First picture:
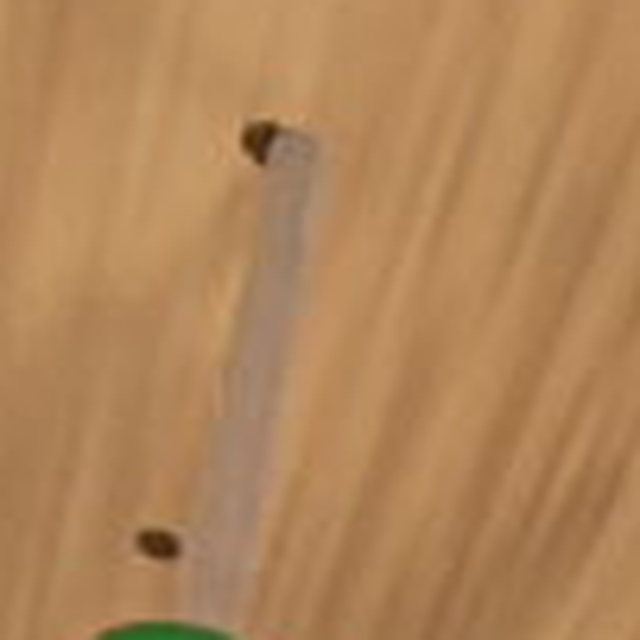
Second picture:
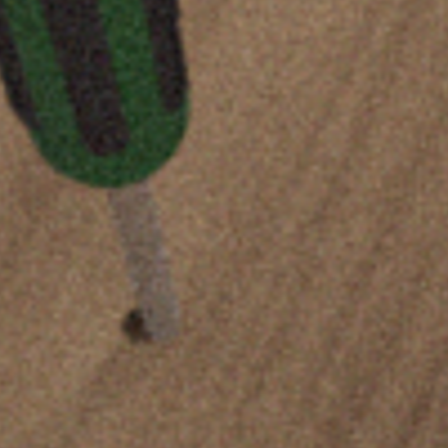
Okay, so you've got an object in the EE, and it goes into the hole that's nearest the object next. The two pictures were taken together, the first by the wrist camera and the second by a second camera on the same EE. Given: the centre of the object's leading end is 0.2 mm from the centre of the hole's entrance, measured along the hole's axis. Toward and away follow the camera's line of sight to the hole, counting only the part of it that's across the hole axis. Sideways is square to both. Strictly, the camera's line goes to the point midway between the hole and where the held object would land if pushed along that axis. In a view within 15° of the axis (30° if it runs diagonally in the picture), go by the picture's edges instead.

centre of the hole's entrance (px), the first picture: [267, 144]
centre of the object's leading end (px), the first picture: [299, 148]
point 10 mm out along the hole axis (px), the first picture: [243, 241]
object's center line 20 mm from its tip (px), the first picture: [258, 351]
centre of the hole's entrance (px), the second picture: [140, 325]
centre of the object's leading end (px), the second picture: [163, 325]
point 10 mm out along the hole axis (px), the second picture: [128, 287]
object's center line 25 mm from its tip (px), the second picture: [138, 225]
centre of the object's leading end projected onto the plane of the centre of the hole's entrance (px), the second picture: [163, 325]
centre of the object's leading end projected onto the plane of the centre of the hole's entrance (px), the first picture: [300, 146]
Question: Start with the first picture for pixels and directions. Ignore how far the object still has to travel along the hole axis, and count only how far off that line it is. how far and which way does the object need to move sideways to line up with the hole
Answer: 1.8 mm left
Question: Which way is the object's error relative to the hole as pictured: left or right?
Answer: Right
